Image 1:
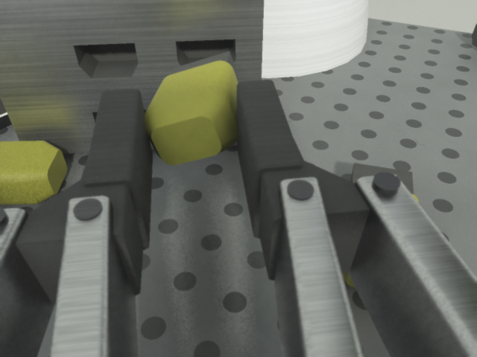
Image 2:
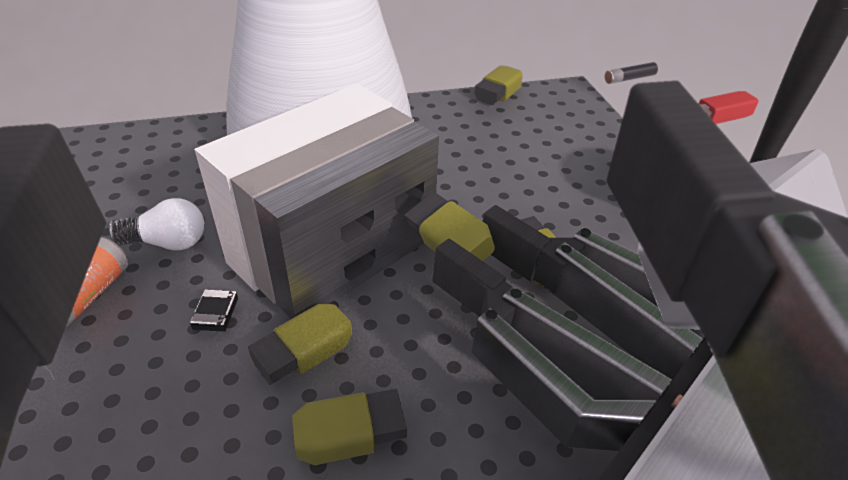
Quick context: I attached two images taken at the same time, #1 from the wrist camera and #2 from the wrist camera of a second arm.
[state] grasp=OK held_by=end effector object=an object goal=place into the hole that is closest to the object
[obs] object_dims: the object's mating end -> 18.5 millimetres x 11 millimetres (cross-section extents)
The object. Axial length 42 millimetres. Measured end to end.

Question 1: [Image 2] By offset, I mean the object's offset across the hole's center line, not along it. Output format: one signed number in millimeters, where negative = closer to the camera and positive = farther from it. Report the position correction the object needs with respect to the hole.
-1.5
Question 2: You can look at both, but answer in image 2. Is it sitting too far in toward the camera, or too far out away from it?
Too far out away from it
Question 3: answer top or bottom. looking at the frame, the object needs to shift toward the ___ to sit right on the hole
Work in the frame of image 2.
top
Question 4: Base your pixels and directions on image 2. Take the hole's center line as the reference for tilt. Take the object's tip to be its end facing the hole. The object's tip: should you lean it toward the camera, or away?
toward
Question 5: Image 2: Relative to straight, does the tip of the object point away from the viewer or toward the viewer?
away
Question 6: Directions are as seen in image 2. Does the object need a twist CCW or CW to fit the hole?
It needs a 17° twist CW.
